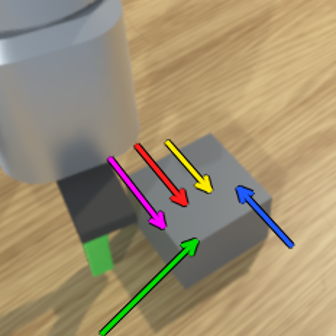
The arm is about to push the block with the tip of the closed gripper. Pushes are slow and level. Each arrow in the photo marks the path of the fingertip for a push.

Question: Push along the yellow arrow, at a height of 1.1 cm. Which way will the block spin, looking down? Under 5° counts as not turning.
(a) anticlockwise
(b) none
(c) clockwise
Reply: c
